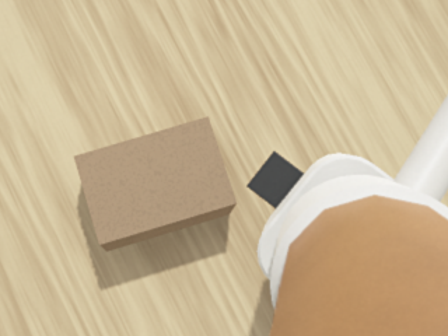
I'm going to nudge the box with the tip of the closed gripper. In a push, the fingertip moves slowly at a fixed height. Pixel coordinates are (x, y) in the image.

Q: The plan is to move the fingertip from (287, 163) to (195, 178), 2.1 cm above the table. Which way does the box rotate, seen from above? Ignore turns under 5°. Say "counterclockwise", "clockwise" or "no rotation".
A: no rotation

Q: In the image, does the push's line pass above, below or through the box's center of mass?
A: Through it

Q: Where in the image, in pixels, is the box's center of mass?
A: (155, 186)
